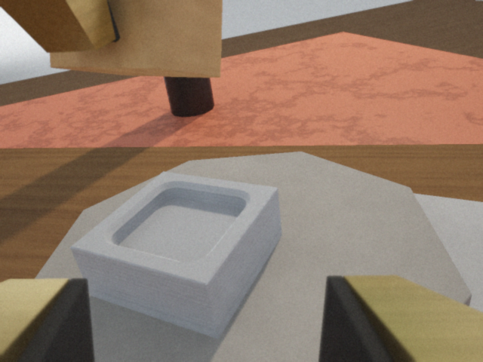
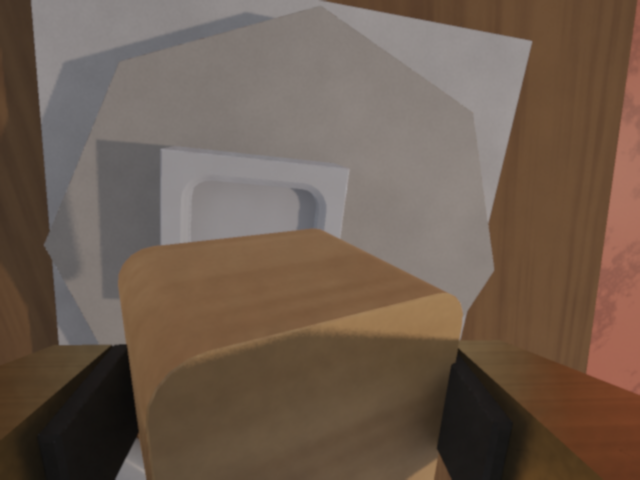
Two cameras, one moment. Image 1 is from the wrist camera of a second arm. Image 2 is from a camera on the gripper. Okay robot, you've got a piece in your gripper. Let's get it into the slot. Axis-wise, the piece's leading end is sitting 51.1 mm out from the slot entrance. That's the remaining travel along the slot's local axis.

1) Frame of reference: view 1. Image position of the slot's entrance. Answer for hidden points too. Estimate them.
(179, 215)

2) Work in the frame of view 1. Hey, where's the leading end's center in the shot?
(141, 73)

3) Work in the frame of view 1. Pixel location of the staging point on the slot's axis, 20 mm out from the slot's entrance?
(167, 165)

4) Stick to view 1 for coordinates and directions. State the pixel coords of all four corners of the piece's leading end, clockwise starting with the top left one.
(41, 67), (160, 68), (226, 78), (129, 75)

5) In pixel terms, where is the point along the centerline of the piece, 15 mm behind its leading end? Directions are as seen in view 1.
(141, 17)

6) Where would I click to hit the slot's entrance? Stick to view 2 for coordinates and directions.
(253, 249)

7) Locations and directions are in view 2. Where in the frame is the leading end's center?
(243, 335)

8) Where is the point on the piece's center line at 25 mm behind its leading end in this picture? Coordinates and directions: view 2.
(312, 433)

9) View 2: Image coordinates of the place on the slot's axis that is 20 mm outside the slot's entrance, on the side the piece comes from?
(254, 271)

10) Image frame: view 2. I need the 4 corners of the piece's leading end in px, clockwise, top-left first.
(113, 250), (336, 225), (326, 390), (141, 455)

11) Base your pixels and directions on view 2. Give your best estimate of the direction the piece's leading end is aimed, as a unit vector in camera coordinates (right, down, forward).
[-0.50, -0.30, 0.82]

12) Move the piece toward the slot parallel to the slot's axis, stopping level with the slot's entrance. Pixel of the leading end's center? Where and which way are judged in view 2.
(244, 250)

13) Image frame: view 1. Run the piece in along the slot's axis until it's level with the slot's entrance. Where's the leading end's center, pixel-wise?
(177, 219)

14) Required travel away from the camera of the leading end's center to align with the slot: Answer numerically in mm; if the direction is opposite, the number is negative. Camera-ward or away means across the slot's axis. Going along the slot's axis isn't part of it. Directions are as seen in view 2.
-0.5

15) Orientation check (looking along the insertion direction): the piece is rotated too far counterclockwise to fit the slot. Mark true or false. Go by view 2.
True

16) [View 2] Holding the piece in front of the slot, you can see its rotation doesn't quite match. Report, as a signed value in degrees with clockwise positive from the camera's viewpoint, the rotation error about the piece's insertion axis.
-4.8 degrees

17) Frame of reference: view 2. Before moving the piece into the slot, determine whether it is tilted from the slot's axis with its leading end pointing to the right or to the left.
left

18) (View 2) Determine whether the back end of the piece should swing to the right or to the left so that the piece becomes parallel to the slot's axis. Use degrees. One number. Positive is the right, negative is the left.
-20.0
